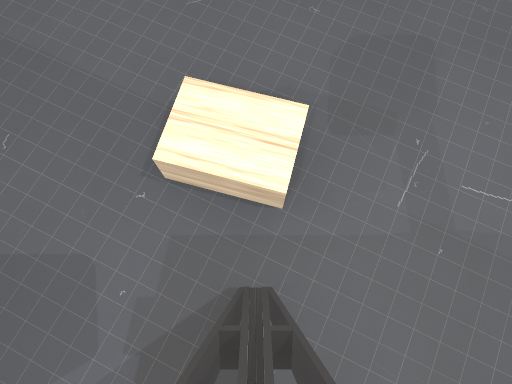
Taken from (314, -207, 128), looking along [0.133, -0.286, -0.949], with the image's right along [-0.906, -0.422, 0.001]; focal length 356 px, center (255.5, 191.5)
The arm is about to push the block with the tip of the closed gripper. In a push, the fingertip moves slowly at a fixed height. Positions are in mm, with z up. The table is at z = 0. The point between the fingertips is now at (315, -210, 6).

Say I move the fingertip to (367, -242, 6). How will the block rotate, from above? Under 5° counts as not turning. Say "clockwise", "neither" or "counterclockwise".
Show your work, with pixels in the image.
The push goes from (255, 298) to (164, 157).
In the image, it goes mostly up.
The center of mass is at (234, 143).
The push's line passes left of the center of mass.
Pushing up, left of the center of mass, turns it clockwise.
Answer: clockwise

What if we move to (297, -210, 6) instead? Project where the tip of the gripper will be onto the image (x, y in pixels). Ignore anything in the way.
(306, 322)

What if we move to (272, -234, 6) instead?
(404, 288)
